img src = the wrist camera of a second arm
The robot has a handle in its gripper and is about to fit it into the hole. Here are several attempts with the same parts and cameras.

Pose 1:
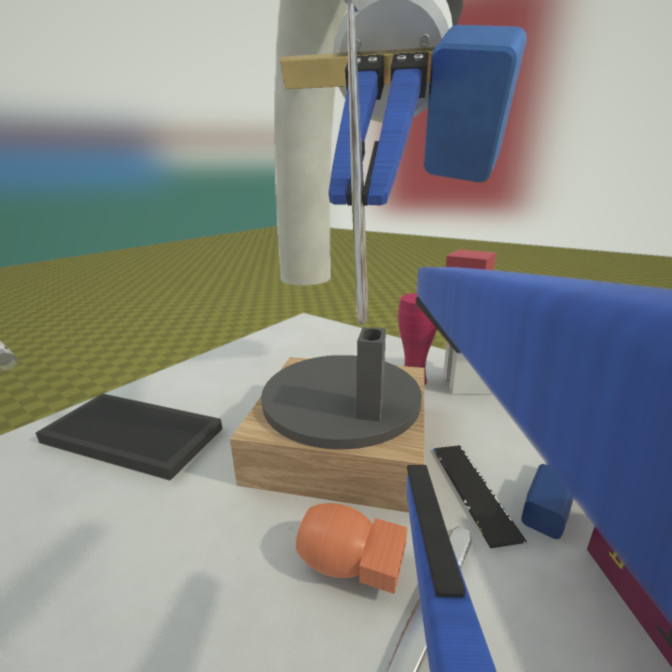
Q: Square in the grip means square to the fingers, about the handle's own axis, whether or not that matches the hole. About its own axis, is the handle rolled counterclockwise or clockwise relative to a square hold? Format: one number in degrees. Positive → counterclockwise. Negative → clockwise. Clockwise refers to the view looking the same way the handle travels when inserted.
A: 0

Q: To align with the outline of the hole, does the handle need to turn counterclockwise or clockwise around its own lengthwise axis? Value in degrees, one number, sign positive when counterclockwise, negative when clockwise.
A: 0

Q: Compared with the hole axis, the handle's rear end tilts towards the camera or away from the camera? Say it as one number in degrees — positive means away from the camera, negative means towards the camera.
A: -7

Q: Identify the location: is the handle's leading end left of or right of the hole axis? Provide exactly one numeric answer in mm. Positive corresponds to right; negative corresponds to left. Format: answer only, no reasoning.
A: -4.0
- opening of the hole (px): (372, 334)
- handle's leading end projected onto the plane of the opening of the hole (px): (362, 342)
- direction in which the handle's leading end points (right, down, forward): [0.07, 0.87, 0.49]

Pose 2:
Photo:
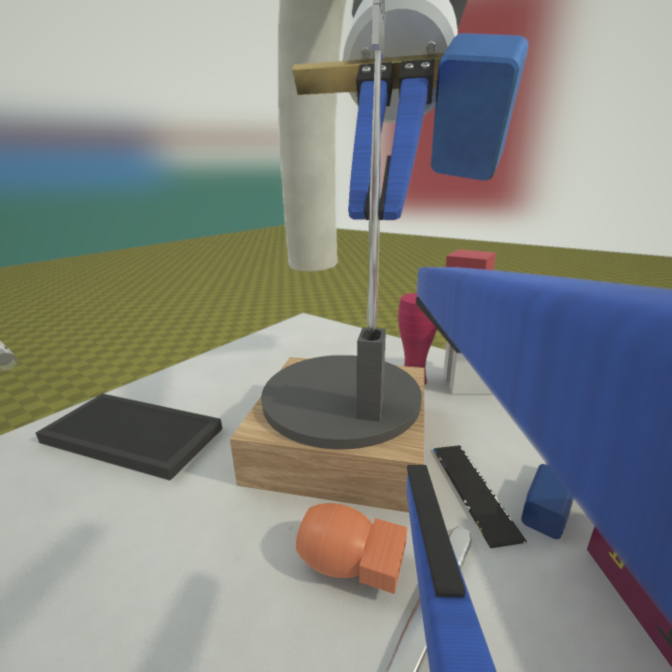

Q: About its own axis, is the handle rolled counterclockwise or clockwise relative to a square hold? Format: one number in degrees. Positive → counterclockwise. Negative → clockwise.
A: 0

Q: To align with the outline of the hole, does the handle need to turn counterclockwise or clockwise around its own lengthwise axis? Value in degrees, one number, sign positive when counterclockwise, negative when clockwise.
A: 0

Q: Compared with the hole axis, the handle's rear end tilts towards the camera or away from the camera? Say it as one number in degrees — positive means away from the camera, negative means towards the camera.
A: 0

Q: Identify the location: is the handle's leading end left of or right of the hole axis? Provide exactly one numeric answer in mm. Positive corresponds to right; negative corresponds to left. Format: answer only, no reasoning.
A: 0.0
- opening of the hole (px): (372, 334)
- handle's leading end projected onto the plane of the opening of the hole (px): (372, 334)
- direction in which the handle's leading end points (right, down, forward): [0.02, 0.92, 0.39]

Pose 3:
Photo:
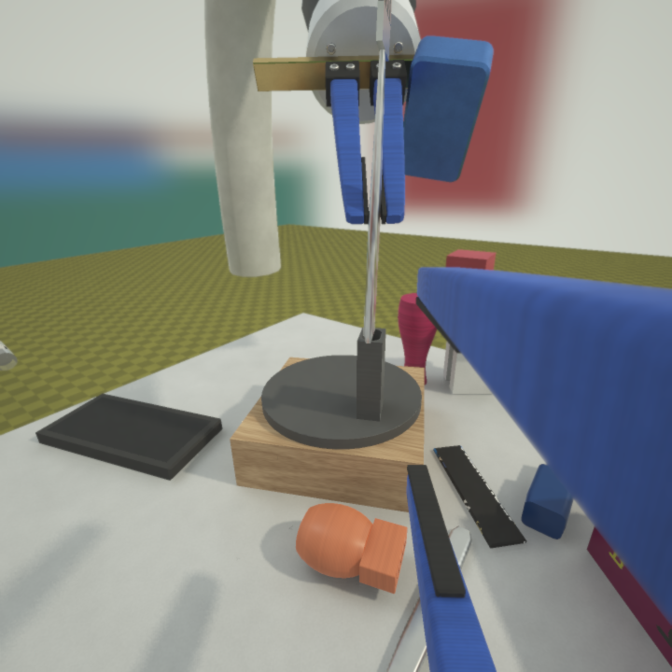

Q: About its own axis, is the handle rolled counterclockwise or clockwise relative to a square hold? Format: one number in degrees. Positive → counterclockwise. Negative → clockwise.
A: -13

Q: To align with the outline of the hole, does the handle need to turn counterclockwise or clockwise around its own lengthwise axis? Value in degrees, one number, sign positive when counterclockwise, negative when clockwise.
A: 1

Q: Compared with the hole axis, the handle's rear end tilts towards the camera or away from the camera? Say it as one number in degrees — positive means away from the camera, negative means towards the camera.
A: 4

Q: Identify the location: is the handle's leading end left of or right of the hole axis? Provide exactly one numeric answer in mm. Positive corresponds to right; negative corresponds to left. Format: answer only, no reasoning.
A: -1.4
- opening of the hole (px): (372, 334)
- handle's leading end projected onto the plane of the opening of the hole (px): (368, 344)
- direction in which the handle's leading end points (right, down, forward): [-0.02, 0.94, 0.33]

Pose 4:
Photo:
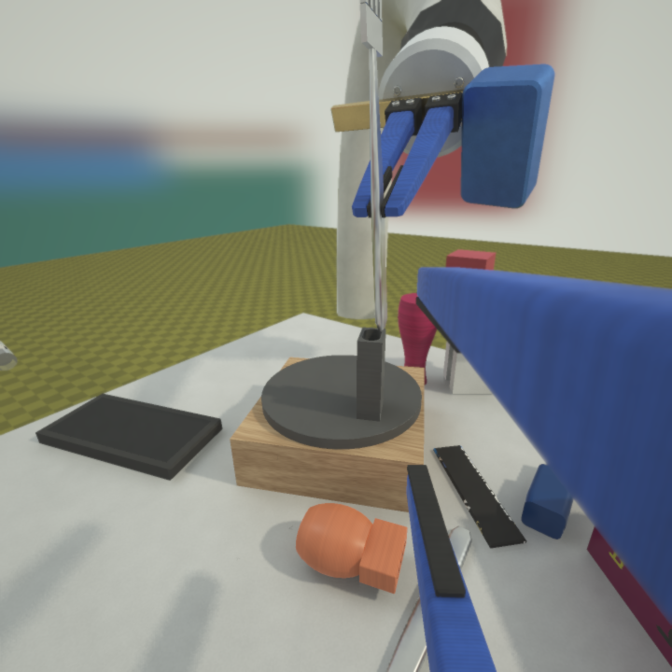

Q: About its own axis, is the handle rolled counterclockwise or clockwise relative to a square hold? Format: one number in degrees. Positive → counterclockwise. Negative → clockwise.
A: 0

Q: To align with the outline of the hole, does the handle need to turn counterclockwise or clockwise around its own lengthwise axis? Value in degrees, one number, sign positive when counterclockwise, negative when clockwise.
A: 10

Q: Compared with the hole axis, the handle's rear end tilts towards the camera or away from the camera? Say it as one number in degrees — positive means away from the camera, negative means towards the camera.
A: 1

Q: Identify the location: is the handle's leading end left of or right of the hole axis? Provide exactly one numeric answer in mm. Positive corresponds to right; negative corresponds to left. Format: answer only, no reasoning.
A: 4.2
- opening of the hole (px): (372, 334)
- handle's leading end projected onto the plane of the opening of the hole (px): (381, 335)
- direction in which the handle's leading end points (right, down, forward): [0.07, 0.93, 0.36]

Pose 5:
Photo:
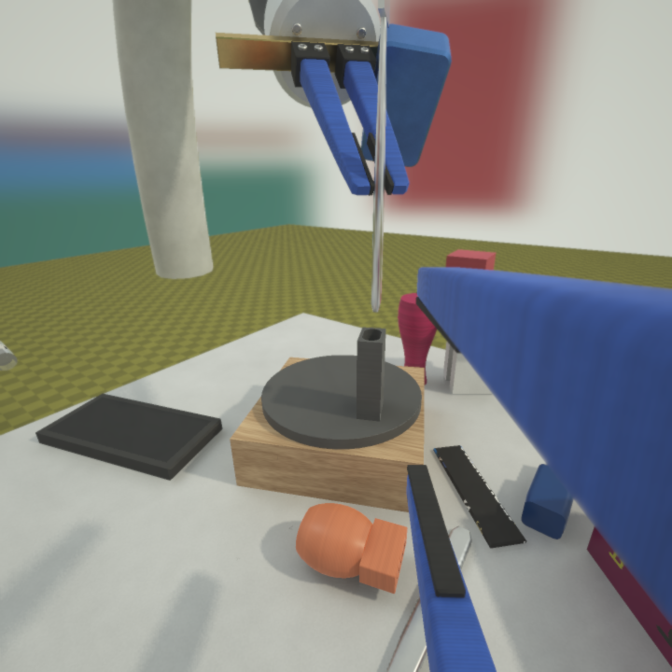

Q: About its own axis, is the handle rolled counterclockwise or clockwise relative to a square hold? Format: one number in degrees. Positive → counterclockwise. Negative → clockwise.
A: -25

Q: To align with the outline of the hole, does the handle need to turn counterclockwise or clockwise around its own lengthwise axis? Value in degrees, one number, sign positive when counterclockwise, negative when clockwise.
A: 0

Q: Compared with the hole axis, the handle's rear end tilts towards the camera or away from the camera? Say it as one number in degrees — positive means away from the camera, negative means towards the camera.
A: 0

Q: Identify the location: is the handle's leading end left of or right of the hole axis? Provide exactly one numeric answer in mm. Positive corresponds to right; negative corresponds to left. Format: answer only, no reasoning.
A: 1.5
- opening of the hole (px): (372, 334)
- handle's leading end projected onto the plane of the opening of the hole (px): (375, 334)
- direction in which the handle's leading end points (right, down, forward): [0.02, 0.92, 0.39]

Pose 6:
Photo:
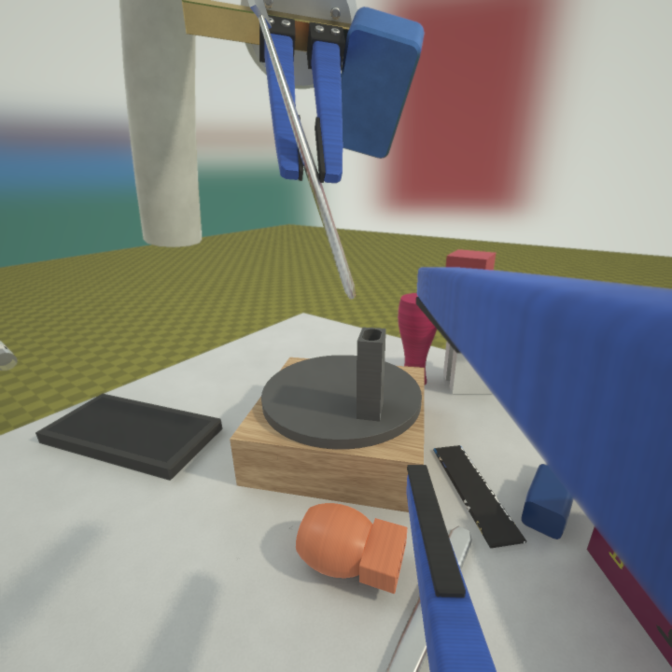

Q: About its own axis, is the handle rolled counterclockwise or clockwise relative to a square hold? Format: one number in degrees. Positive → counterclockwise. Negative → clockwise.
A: -18

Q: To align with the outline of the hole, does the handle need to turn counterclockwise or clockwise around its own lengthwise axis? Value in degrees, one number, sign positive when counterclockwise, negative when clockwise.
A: -5

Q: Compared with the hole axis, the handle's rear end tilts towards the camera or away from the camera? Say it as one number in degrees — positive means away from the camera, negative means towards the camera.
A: 3

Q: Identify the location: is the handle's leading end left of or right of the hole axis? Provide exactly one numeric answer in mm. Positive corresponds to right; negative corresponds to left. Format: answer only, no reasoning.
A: -8.6
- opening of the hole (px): (372, 334)
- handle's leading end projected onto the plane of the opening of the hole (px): (352, 337)
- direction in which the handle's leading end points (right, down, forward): [0.32, 0.90, 0.30]

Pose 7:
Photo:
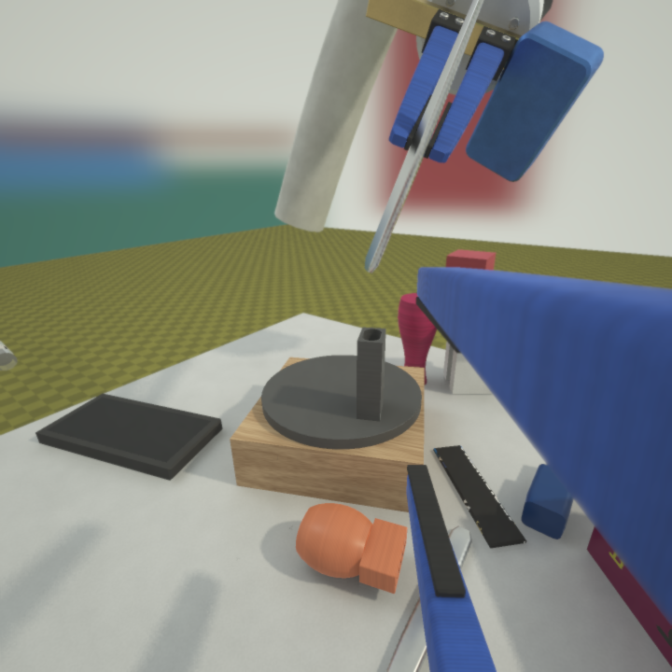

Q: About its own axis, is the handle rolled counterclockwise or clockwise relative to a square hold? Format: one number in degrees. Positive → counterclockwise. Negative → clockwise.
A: 28

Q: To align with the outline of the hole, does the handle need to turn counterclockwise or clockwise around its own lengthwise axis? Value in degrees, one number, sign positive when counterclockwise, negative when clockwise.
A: -28

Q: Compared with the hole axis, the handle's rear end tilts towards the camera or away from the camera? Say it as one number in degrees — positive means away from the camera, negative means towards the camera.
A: 0

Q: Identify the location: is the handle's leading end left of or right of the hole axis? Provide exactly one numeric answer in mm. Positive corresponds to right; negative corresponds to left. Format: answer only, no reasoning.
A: -2.1
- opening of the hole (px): (372, 334)
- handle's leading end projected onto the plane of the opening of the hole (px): (367, 333)
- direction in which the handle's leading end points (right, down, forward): [-0.34, 0.85, 0.39]

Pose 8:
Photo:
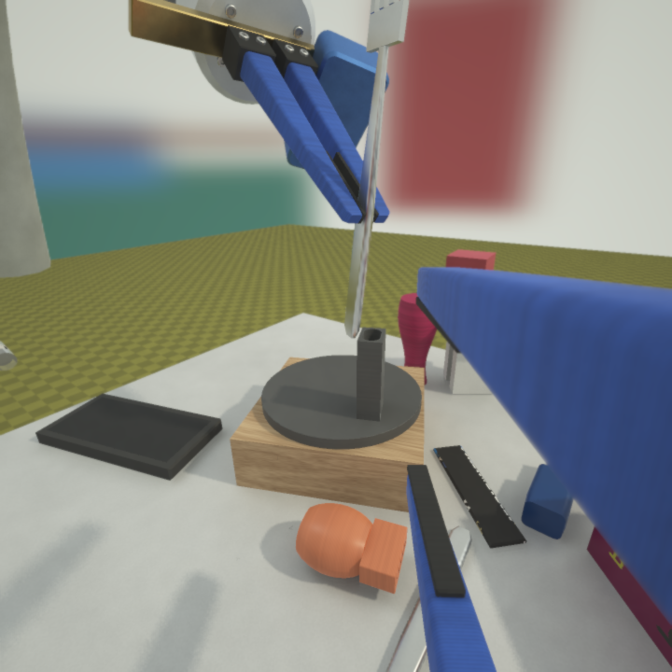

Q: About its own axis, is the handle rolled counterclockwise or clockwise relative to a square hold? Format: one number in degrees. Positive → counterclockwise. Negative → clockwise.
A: -7

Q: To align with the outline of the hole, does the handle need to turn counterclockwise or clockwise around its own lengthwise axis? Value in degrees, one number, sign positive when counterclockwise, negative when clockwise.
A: -40

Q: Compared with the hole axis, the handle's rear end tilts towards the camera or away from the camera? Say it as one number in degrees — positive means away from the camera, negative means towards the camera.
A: -1

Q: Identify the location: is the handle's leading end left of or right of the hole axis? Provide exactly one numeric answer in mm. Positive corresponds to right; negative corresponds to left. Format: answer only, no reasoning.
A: -9.3
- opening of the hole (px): (372, 334)
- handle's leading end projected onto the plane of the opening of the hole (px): (350, 340)
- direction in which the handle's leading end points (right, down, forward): [-0.09, 0.91, 0.41]
